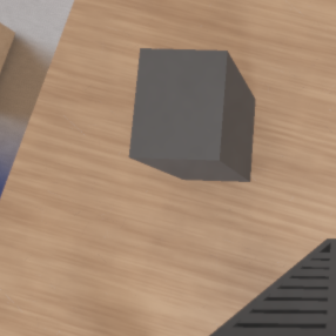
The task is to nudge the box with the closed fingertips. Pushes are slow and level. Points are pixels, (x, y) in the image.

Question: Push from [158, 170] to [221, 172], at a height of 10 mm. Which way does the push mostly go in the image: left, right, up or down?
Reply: right

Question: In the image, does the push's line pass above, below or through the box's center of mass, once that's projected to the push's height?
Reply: Below it

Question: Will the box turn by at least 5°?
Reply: Yes
